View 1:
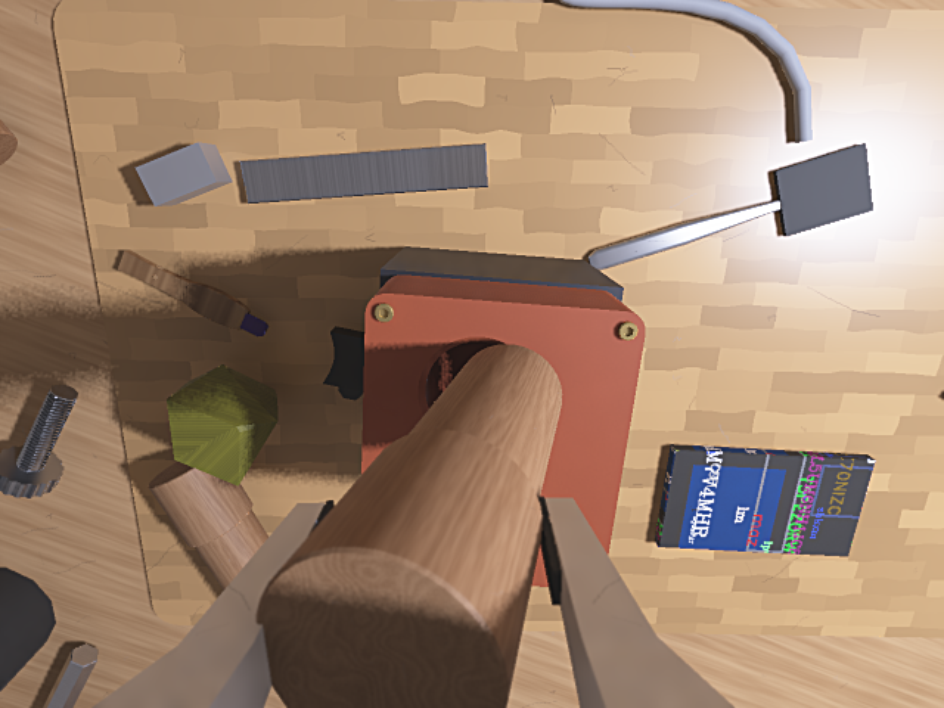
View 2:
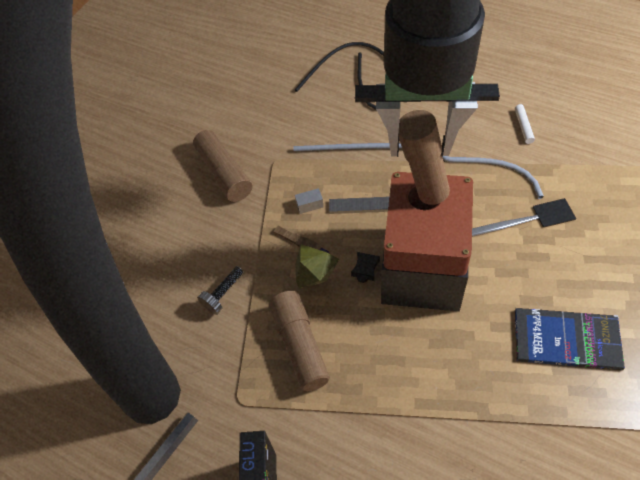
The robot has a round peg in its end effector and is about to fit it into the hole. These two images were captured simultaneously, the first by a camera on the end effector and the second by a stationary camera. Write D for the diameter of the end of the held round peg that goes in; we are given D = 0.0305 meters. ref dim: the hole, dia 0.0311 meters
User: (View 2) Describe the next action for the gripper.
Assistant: Tilt the round peg's rear end 13 deg right, pivoting on its tip. Move the round peg 9.4 mm left and 2.7 mm to the near side. Then slide it straight in.
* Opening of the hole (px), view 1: [477, 393]
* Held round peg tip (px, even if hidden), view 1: [510, 392]
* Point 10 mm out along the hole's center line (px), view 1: [477, 406]
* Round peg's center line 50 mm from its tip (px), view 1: [469, 475]
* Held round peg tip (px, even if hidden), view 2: [434, 193]
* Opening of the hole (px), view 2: [424, 196]
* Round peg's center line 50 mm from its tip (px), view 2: [425, 161]
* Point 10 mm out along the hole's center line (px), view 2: [424, 190]
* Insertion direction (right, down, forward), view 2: [0.07, 0.54, 0.84]
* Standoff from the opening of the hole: 3.2 mm
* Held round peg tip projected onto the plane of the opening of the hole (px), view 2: [434, 194]
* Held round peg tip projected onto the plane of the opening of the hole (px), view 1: [509, 388]
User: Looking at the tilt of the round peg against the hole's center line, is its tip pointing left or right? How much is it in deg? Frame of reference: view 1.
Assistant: Right, 13 deg
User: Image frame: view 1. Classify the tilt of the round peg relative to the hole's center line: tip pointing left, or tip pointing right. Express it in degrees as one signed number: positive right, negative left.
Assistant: 13
